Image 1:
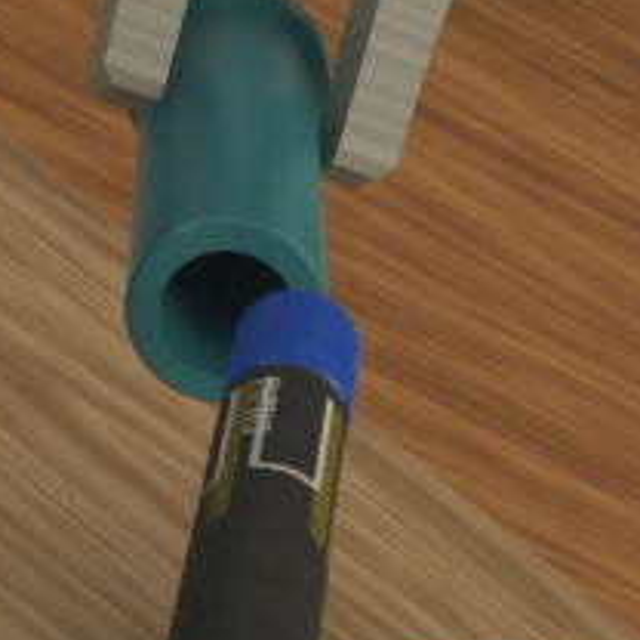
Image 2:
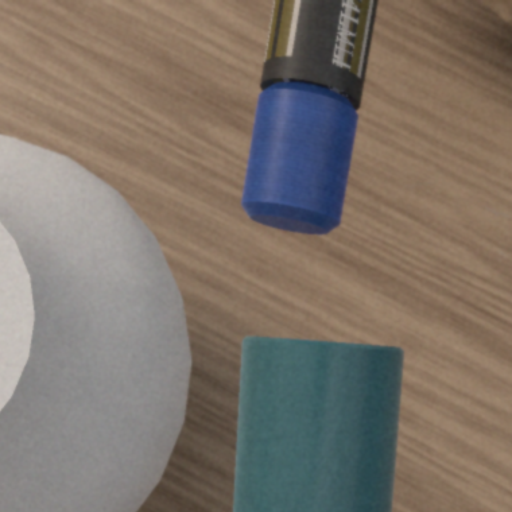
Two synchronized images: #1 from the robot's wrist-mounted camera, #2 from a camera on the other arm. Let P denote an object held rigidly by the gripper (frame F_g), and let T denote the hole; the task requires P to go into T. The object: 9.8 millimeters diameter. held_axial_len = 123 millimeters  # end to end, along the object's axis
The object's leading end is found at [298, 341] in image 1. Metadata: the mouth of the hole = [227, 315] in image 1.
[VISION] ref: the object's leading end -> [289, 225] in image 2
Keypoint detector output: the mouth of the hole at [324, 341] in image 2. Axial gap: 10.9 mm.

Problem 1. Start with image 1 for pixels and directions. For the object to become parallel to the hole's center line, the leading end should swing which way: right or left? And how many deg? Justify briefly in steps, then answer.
Leading end at [298, 341]
30 mm back along its center line: [258, 558]
If it were straight, that would be at [307, 559]
The difference has a component of 48.7 px left
At about 14.67 px/mm, that's 48.7 / 14.67 = 3.3 mm
Its tail end leans asin(3.3 / 30) = 6° that way, so its leading end points right
So: 6° left
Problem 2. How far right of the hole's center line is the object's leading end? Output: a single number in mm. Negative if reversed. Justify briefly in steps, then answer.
Leading end at [298, 341], hole at [227, 315]
Gap along the axis ≈ 10.9 mm
Pushed straight in, it lands at [295, 275]
Its miss has a component of 69.2 px right
Scale that way ≈ 12.19 px/mm
Offset = 69.2 / 12.19 = 5.7 mm
So: +5.7
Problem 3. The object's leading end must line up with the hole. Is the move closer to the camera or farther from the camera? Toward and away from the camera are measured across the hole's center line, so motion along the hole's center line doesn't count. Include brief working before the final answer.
Image 1: leading end at [298, 341], hole at [227, 315]
Image 2: leading end at [289, 225], hole at [324, 341]
Let g be the gap along the axis, d the offset away from image 1's camera, and s the offset to the right in image 1
s ≈ 5.7 mm
In image 1 it looks 1.9 mm out along the axis: 0.47 g + 0.88 d - 0.03 s = 1.9
In image 2 it looks 10.9 mm out along the axis: 1.0 g - 0.01 d = 10.9
Solving: g = 10.9 mm, d = -3.4 mm
So: farther
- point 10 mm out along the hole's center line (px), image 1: [226, 376]
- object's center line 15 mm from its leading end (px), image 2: [315, 67]
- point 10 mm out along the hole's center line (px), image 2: [330, 243]
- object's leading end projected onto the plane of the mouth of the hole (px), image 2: [282, 338]
